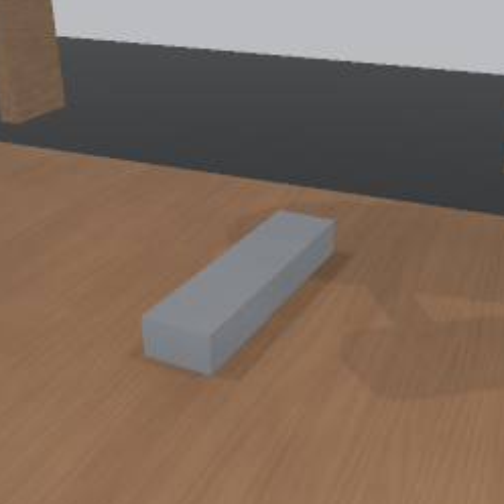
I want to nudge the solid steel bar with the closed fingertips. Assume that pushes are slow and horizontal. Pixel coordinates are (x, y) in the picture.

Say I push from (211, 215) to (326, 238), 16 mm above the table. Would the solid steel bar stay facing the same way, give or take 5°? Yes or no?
No
